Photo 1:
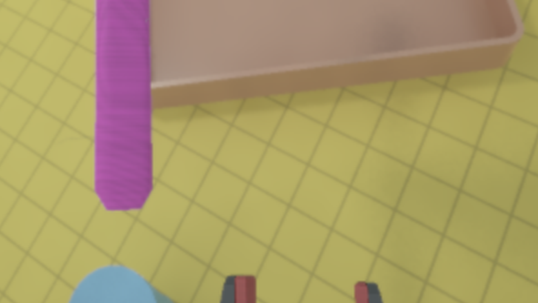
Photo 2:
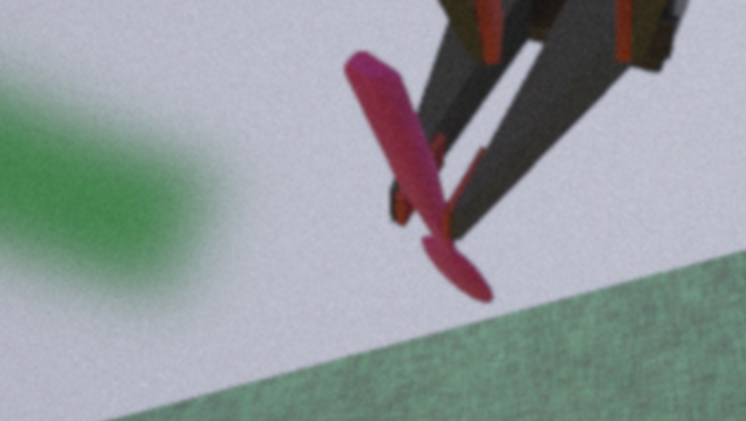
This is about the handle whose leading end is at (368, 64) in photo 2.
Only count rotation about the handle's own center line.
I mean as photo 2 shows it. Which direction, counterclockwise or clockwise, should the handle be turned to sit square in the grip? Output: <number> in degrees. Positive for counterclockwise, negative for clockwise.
18.3
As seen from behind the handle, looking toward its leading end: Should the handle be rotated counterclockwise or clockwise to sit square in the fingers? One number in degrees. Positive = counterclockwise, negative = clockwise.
-18.3
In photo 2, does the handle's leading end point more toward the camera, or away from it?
toward
